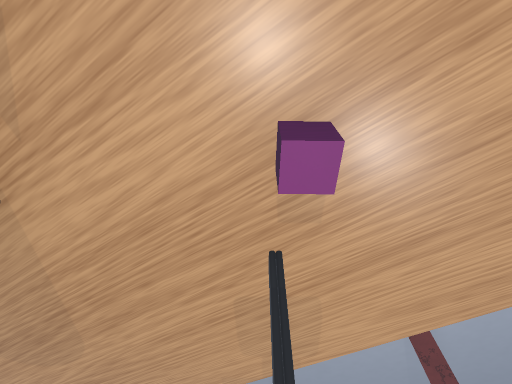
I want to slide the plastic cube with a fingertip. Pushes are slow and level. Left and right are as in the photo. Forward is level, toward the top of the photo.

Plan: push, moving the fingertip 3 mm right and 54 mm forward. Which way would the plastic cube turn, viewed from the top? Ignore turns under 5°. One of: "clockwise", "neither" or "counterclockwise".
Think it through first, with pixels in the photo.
The push goes from [275, 257] to [286, 174].
In the photo, it goes mostly up.
The center of mass is at [305, 156].
The push's line passes left of the center of mass.
Pushing up, left of the center of mass, turns it clockwise.
Answer: clockwise
